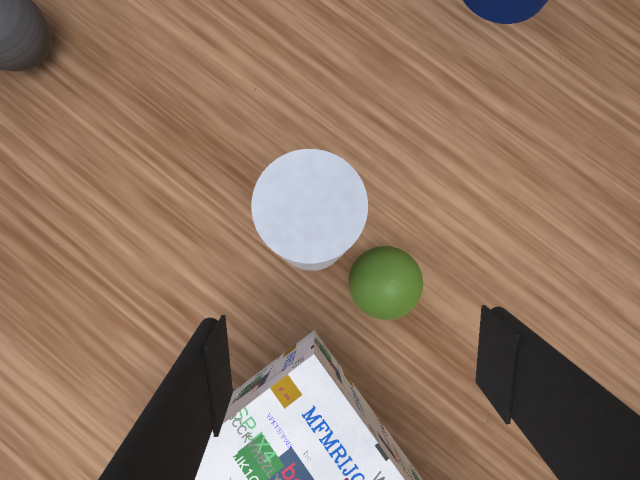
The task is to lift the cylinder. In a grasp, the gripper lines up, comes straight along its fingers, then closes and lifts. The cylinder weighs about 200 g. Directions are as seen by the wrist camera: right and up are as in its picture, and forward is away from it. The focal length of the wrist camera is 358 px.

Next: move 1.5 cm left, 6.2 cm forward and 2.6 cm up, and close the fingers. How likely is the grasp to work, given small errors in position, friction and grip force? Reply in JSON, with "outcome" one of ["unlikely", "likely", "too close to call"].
{"outcome": "too close to call"}
